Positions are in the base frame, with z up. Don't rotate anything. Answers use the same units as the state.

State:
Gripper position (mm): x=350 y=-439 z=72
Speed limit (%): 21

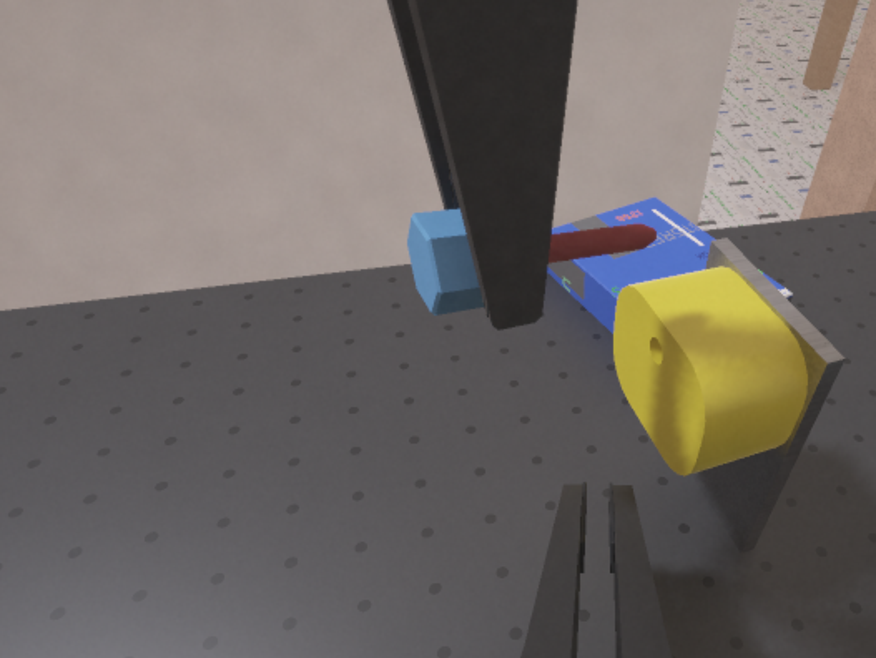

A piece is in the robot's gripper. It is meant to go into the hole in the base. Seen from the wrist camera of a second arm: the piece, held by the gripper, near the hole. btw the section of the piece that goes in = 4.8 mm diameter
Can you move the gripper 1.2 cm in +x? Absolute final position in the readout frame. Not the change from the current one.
x=362 y=-439 z=72
